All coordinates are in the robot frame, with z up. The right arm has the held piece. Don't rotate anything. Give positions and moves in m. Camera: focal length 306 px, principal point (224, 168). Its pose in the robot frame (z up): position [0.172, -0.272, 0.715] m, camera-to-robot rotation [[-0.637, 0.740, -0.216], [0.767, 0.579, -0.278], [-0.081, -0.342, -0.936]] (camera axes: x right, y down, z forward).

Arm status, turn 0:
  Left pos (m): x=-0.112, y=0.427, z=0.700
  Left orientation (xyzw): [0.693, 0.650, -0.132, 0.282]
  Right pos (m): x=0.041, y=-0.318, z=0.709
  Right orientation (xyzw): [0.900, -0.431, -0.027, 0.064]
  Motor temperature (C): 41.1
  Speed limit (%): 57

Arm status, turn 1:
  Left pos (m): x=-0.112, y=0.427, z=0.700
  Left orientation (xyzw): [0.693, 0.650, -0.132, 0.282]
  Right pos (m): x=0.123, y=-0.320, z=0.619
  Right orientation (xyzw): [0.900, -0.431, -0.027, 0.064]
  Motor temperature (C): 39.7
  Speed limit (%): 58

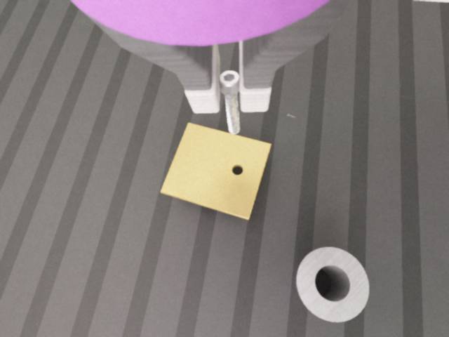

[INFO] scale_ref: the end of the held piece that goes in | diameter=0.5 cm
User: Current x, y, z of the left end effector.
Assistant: x=-0.112, y=0.427, z=0.700

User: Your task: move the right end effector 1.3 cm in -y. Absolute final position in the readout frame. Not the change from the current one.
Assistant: x=0.123, y=-0.333, z=0.619

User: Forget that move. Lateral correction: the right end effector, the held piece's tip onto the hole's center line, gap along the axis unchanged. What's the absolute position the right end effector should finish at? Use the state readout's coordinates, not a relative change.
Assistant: x=0.126, y=-0.317, z=0.619
